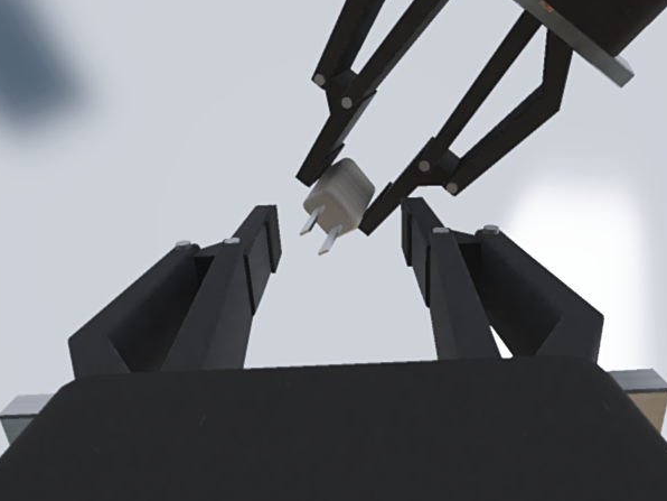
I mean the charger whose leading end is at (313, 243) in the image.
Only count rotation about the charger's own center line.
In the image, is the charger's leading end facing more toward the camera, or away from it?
toward
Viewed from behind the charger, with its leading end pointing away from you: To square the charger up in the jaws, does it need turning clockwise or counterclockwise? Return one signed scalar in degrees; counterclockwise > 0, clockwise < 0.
-20
